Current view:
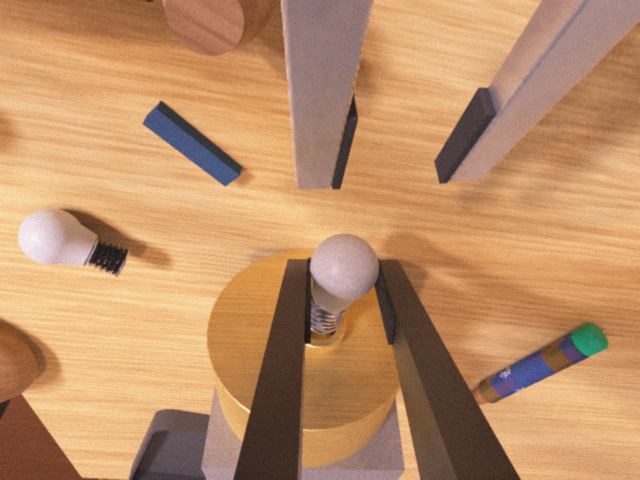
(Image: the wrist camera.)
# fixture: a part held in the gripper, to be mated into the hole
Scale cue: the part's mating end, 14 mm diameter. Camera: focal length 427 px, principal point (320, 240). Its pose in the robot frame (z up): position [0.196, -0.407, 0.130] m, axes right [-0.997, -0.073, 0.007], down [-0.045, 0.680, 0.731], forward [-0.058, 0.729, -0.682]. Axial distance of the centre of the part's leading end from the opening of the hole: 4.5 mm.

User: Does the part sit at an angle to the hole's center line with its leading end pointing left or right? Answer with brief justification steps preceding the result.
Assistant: Leading end at (320, 319)
30 mm back along its center line: (345, 264)
If it were straight, that would be at (326, 268)
The difference has a component of 18.3 px right
At about 3.1 px/mm, that's 18.3 / 3.1 = 5.9 mm
Its back end leans asin(5.9 / 30) = 11° that way, so its leading end points left
Answer: Left

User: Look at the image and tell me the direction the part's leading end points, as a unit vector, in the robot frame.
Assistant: [0.21, 0.97, 0.09]

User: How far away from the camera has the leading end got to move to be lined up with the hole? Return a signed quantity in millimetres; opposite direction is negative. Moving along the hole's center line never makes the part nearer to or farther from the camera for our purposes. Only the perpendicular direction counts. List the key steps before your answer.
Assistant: Leading end at (320, 319), hole at (319, 323)
Gap along the axis ≈ 4.5 mm
Pushed straight in, it lands at (319, 326)
Its miss has a component of 2.8 px toward the camera
Scale that way ≈ 2.28 px/mm
Offset = 2.8 / 2.28 = 1.2 mm
Answer: +1.2

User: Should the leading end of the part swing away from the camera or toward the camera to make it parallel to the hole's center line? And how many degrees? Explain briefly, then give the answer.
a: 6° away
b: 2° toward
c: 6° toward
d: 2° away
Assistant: Leading end at (320, 319)
30 mm back along its center line: (345, 264)
If it were straight, that would be at (326, 268)
The difference has a component of 7.8 px away from the camera
At about 2.38 px/mm, that's 7.8 / 2.38 = 3.3 mm
Its back end leans asin(3.3 / 30) = 6° that way, so its leading end points toward the camera
Answer: a

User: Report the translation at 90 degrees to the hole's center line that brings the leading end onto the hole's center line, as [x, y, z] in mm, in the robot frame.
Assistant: [0.1, 0.0, -1.3]

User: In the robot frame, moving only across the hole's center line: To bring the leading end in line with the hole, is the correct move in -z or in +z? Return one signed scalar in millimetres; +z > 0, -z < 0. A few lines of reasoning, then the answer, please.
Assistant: Move right ≈ -0.2 mm, along [-0.99, 0.00, 0.12]
Move away from the camera ≈ 1.2 mm, along [-0.12, 0.00, -0.99]
z: -0.2 × 0.12 + 1.2 × -0.99 = -1.2 mm
Answer: -1.2
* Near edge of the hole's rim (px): (316, 339)
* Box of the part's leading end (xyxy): [302, 305, 337, 334]
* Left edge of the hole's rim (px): (300, 320)
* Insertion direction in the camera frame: [-0.07, 0.68, 0.73]
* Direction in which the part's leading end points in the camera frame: [-0.28, 0.72, 0.64]
